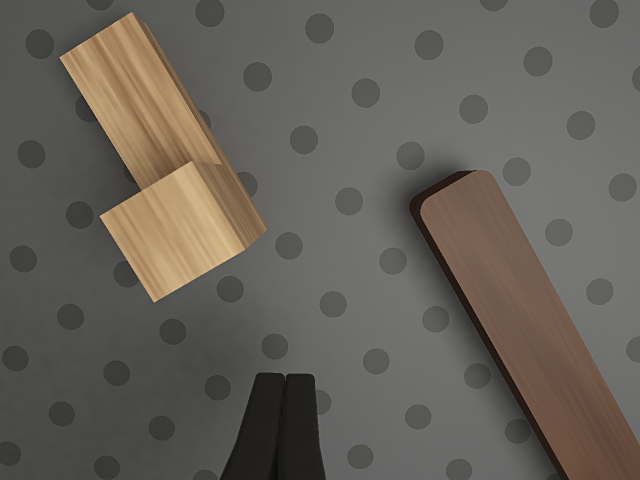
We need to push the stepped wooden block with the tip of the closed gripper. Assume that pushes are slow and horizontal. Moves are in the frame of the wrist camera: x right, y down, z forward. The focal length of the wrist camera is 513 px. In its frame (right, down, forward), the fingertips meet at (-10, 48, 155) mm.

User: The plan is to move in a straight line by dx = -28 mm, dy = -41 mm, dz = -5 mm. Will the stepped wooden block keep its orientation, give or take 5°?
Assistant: Yes.
